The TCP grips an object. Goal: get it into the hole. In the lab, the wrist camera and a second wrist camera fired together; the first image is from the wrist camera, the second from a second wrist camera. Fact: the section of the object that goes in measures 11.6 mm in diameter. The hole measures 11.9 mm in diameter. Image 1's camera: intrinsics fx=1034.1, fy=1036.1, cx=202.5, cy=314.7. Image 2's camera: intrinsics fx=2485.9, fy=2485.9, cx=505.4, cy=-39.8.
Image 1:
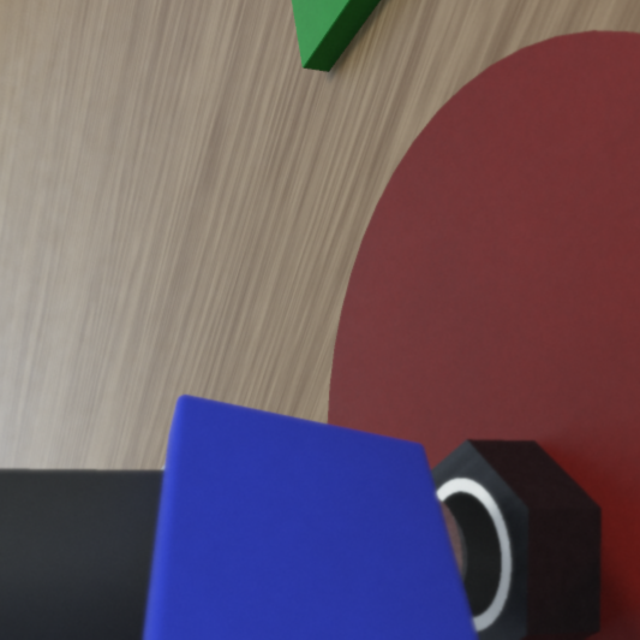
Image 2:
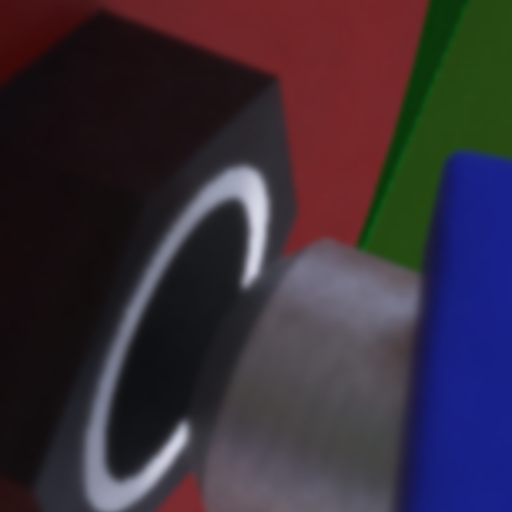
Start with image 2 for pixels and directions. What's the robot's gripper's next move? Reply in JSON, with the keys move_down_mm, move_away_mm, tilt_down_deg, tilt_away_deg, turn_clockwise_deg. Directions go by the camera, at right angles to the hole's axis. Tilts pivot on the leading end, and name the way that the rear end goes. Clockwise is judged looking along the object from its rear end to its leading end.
{"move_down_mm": 0.0, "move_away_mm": -0.1, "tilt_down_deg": 0, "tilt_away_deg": 0, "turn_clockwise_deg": 0}
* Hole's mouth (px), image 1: [464, 553]
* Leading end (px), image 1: [442, 553]
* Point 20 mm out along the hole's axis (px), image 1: [274, 558]
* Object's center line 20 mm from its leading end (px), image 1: [248, 558]
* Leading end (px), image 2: [235, 362]
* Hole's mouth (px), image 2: [179, 338]
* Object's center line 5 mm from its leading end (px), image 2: [351, 410]
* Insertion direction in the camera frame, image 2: [-0.91, -0.34, 0.23]
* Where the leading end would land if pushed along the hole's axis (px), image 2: [179, 338]
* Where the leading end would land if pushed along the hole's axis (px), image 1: [464, 553]
